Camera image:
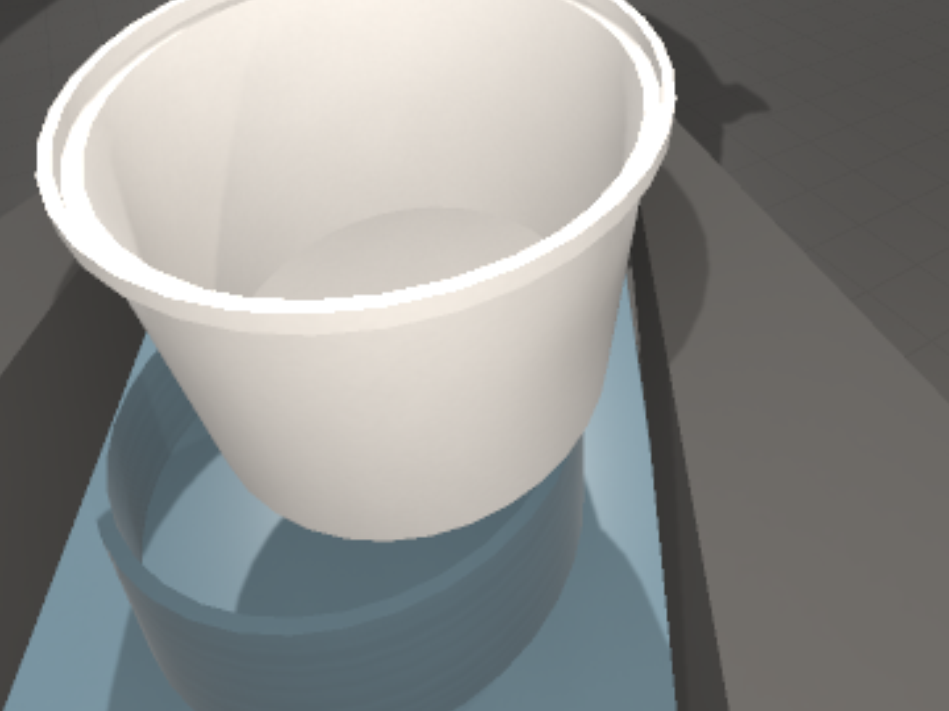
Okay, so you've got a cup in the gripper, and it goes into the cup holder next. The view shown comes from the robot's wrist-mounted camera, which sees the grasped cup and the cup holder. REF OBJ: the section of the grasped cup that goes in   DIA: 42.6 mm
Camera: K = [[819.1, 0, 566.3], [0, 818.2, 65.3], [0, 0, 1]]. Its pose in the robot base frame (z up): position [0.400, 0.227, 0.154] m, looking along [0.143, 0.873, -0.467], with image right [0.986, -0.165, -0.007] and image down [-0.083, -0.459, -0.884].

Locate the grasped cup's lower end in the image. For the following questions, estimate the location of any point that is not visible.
(415, 341)

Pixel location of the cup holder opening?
(351, 383)

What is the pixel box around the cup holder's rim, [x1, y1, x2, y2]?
[106, 240, 570, 615]

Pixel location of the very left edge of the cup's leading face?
(212, 392)

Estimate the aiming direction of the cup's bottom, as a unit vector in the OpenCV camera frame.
[-0.01, 0.83, 0.56]

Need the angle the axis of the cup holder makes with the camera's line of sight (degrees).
43 degrees

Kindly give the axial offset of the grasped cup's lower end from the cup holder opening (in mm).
5.1 mm

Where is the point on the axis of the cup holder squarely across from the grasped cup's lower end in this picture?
(345, 351)

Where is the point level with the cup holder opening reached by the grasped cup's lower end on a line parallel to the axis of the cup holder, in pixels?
(420, 374)

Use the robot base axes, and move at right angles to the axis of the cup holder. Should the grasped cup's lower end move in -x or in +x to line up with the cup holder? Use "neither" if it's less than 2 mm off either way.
-x

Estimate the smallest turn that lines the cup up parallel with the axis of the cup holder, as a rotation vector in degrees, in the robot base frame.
[-6, 0, 0]

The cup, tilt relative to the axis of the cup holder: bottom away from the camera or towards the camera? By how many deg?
away, 6 degrees

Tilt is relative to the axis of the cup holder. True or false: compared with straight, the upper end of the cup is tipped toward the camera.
True

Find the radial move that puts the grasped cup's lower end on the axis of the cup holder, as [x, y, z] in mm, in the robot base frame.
[-7.6, 0.0, 0.0]

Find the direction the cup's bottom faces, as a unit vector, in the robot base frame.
[0.01, 0.10, -0.99]

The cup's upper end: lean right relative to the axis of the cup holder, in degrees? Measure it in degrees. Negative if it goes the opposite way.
-1
